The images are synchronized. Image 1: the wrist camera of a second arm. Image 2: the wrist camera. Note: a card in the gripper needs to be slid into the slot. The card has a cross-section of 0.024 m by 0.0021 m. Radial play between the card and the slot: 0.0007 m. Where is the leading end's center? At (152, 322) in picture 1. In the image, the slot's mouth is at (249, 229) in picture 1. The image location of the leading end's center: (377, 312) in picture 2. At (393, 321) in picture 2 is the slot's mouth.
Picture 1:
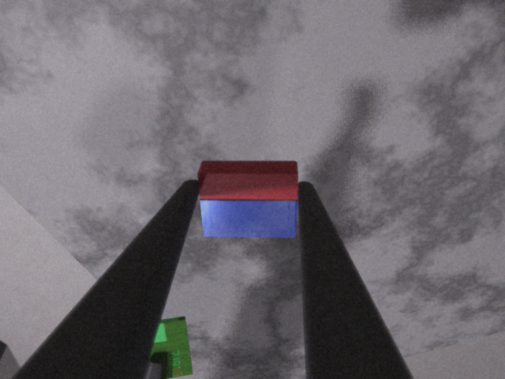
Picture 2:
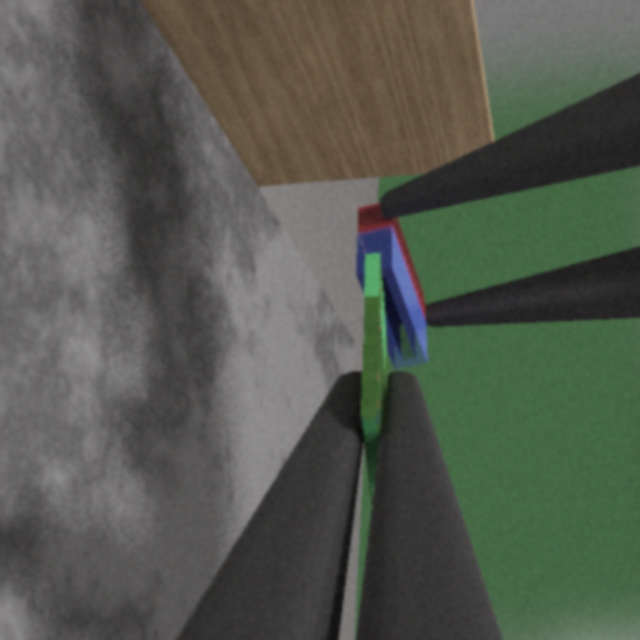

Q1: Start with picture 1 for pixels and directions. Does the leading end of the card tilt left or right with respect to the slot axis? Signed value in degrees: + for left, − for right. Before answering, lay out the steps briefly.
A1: Leading end at (152, 322)
30 mm back along its center line: (162, 374)
If it were straight, that would be at (162, 374)
The difference has a component of 0.6 px left
At about 2.56 px/mm, that's 0.6 / 2.56 = 0.2 mm
Its rear end leans asin(0.2 / 30) = 0° that way
Answer: 0
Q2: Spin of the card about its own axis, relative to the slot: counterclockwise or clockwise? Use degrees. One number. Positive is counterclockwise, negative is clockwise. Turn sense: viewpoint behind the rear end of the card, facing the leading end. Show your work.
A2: Across its leading end, its midline runs from (118, 327) to (185, 317)
Matched to the slot, that would run from (120, 321) to (184, 323)
So it's rolled about 13° clockwise
Answer: -13
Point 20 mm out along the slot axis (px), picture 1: (251, 275)
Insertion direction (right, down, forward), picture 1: [-0.02, -0.86, -0.51]
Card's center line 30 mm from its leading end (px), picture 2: (375, 463)
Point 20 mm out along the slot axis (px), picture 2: (394, 388)
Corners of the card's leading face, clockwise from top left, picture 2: (365, 253), (379, 252), (388, 365), (376, 365)
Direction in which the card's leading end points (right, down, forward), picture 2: [0.00, -0.74, 0.67]
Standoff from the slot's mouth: 36.9 mm
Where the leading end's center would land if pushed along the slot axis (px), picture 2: (379, 177)
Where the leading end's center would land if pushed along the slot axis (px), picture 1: (135, 242)
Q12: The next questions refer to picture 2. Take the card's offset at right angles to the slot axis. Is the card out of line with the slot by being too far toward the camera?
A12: Yes
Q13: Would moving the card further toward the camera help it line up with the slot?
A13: No
